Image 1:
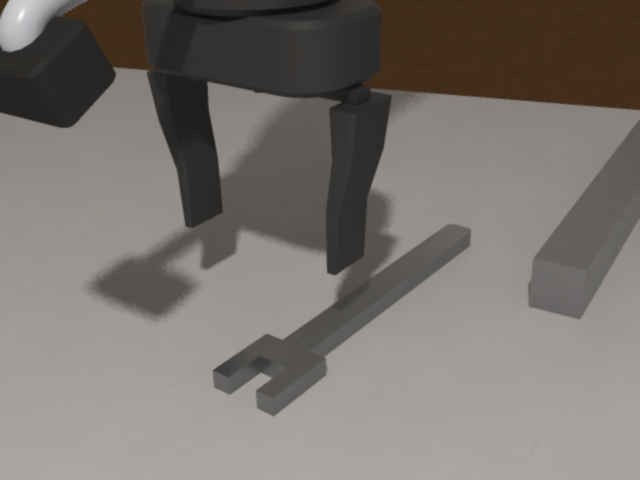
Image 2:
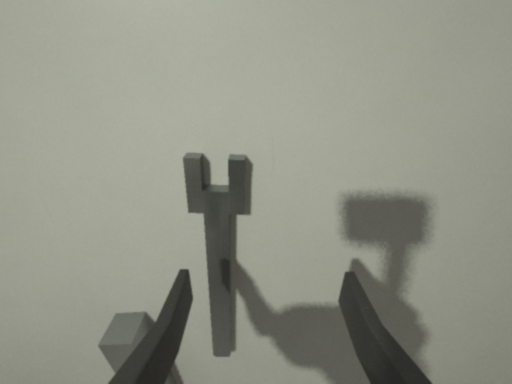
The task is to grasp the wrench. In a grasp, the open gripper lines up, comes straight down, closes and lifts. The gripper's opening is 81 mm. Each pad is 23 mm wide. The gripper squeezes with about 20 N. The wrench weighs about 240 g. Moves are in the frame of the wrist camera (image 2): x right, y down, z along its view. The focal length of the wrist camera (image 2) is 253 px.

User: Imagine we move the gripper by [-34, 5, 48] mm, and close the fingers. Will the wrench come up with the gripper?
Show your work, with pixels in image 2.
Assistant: Open fingertips: [161, 267] and [272, 269]
Their height above the table: 4 mm
Way in: clear.
The fingers overlap it by 5 mm from their tips.
Width at the pads: 15 mm
Once gripped, the pads press on it head-on.
Weight: about 240 g
Center of mass: [219, 267], 1 mm horizontally from the middle of where it's gripped
The pads can hold that.
Answer: Yes.
